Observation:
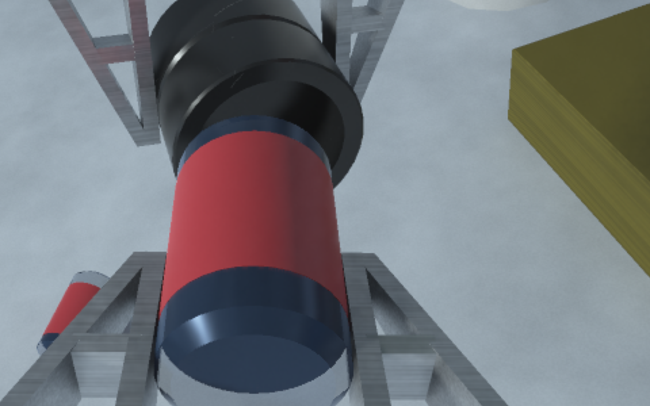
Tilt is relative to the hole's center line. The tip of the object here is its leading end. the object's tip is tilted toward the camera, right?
no

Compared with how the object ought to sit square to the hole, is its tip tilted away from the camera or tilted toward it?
Away from the camera

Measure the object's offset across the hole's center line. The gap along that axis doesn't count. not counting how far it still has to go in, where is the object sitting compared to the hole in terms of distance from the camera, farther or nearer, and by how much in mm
nearer, 6 mm

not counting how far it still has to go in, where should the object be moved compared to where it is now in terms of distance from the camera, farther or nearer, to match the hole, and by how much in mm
farther, 6 mm

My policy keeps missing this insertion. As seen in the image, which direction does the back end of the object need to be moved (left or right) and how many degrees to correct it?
Right, 13.6 degrees

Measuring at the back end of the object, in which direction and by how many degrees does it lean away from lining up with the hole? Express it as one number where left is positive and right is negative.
+13.6°

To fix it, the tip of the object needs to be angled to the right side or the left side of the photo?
It needs to be angled to the left side.

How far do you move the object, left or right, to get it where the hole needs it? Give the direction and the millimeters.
4 mm right
